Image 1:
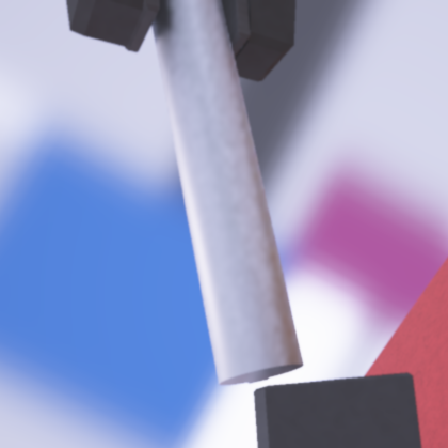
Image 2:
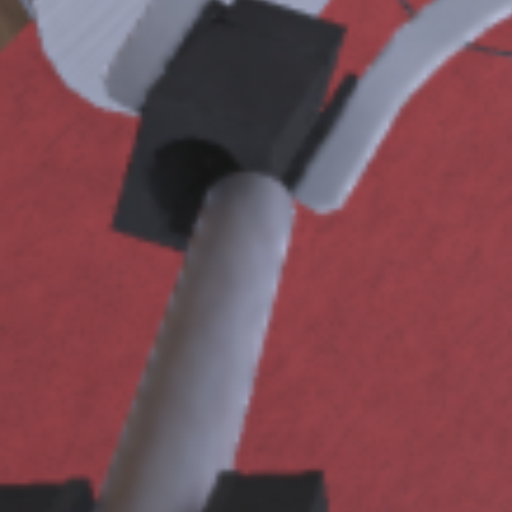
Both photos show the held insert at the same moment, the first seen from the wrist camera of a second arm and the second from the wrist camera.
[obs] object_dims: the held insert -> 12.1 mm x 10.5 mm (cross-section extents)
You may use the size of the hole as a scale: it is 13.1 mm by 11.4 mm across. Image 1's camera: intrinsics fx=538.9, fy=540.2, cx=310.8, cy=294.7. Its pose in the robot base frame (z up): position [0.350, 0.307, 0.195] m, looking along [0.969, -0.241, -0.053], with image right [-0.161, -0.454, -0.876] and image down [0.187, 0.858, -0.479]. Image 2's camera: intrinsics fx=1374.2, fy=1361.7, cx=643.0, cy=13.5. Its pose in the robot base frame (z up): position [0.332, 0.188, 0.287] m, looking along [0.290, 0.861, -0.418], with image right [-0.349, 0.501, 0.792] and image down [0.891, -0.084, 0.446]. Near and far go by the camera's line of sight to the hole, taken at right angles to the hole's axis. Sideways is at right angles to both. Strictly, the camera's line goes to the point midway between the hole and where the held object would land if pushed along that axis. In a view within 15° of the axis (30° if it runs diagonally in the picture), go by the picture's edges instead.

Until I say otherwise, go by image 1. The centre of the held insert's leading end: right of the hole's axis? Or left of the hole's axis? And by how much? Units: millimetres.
left, 7 mm
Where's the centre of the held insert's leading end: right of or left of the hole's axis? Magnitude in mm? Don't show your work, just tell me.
left, 7 mm
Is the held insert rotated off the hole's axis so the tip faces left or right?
right
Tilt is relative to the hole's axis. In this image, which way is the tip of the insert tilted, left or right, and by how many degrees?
Right, 7.8 degrees
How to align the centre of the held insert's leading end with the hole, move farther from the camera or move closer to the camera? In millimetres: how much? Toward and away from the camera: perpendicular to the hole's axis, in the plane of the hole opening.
farther, 1 mm
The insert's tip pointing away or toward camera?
toward
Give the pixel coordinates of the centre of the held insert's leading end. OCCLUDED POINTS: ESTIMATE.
(262, 375)
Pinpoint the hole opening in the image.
(323, 381)
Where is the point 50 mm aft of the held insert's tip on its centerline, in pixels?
(190, 31)
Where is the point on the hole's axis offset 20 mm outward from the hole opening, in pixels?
(308, 224)
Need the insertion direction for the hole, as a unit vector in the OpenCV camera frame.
[0.09, 0.98, -0.17]
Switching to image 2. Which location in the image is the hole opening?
(193, 183)
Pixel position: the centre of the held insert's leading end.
(249, 209)
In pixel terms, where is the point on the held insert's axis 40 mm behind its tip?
(176, 450)
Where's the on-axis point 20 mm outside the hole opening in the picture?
(134, 264)
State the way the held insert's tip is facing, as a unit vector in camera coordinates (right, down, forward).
[-0.09, -0.43, 0.90]
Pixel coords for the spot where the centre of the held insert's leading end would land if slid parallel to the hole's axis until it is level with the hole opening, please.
(252, 204)
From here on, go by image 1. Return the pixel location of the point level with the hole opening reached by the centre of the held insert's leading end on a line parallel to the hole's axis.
(263, 386)
